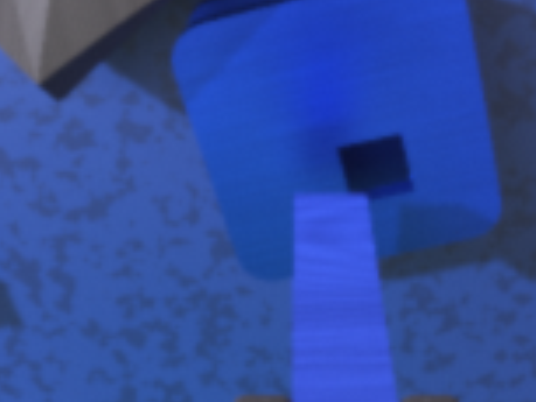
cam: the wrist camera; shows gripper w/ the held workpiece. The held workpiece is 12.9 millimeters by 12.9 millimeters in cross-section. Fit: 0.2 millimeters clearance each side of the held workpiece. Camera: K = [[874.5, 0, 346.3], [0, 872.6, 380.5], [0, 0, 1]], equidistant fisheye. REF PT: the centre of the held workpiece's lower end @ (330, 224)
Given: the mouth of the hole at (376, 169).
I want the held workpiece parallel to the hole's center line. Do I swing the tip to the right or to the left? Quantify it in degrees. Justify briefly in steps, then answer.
Tip at (330, 224)
50 mm back along its center line: (341, 392)
If it were straight, that would be at (339, 390)
The difference has a component of 1.7 px to the right
At about 7.34 px/mm, that's 1.7 / 7.34 = 0.2 mm
Its rear end leans asin(0.2 / 50) = 0° that way
Answer: 0 degrees
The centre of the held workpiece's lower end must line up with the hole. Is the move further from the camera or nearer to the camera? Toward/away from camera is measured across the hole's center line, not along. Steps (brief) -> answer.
Tip at (330, 224), hole at (376, 169)
Gap along the axis ≈ 18.9 mm
Pushed straight in, it lands at (328, 182)
Its miss has a component of 7.5 px further from the camera
Scale that way ≈ 4.49 px/mm
Offset = 7.5 / 4.49 = 1.7 mm
Answer: nearer
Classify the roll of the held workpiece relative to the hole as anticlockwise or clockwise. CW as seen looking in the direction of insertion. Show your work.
Across its tip, its midline runs from (297, 225) to (363, 223)
Matched to the hole, that would run from (298, 231) to (362, 217)
So it's rolled about 13° clockwise
Answer: clockwise
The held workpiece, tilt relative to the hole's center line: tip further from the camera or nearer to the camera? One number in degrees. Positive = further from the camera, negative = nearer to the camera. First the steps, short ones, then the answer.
If it were straight, the held workpiece would be seen about 27° from end-on
It's seen about 27° from end-on
Its rear end leans 27 - 27 = 0°
Answer: 0
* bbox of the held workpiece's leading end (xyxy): [296, 194, 363, 253]
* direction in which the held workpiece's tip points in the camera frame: [-0.05, -0.61, 0.79]
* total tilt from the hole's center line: 1 degree
